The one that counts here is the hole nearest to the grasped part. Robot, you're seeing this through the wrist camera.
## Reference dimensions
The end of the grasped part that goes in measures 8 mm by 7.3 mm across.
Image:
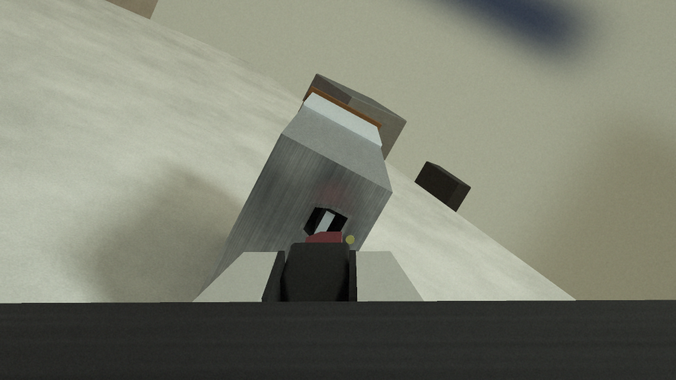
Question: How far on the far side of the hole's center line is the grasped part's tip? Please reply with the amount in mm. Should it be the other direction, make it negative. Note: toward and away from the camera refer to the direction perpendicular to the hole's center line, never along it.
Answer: +0.8
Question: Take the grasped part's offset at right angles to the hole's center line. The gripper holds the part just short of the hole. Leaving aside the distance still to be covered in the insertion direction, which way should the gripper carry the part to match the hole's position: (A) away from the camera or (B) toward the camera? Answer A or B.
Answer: B
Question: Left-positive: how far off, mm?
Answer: -0.8 mm
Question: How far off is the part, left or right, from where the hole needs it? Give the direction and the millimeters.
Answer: 0.8 mm right
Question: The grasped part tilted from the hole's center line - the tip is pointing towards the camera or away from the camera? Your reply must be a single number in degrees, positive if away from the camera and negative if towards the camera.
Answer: -1
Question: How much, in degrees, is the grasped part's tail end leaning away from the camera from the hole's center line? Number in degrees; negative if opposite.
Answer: +1
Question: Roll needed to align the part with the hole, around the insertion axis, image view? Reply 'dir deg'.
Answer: cw 29
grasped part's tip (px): (324, 249)
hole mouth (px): (324, 225)
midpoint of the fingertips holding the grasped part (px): (318, 290)
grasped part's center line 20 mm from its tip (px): (318, 292)
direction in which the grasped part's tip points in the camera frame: [0.03, -0.26, 0.97]
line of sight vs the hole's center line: 18 degrees
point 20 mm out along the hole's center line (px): (319, 258)
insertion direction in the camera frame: [0.03, -0.25, 0.97]
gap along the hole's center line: 13.0 mm
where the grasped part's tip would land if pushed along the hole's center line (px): (327, 229)
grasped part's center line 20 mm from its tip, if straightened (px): (318, 290)
